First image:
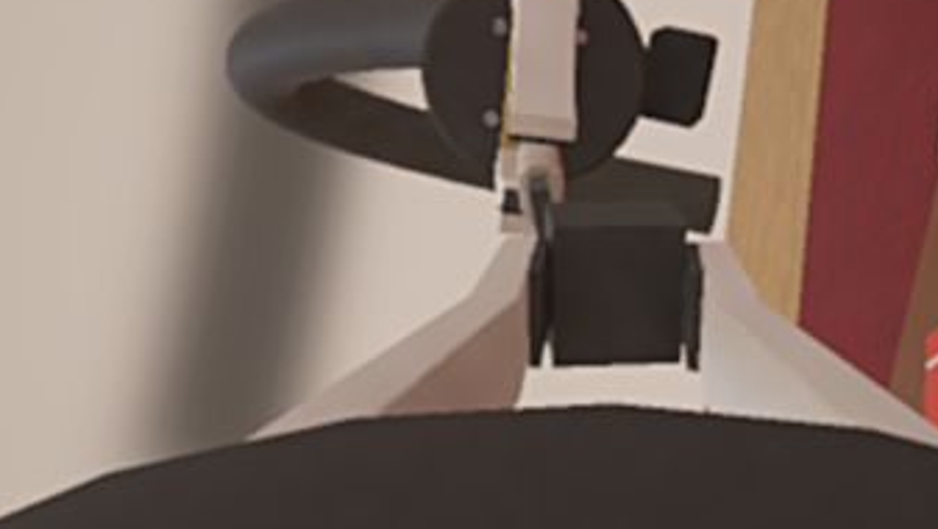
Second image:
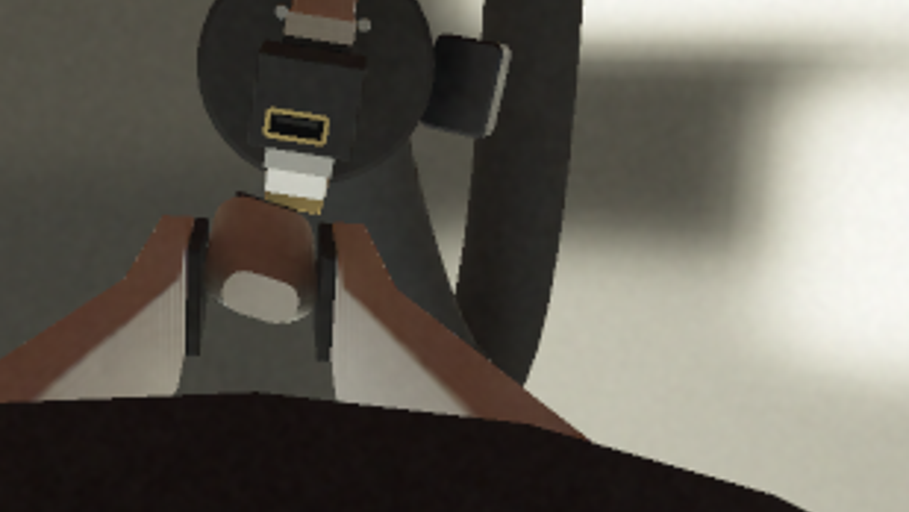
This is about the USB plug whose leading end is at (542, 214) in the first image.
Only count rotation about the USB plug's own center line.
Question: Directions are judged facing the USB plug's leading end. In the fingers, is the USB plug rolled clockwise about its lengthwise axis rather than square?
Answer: no
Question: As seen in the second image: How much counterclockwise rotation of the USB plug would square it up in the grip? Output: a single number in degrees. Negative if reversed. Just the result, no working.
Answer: +16
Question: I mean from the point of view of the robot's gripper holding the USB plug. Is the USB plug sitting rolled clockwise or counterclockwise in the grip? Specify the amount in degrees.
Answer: clockwise, 16°
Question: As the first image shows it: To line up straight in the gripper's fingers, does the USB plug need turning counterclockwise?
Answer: no
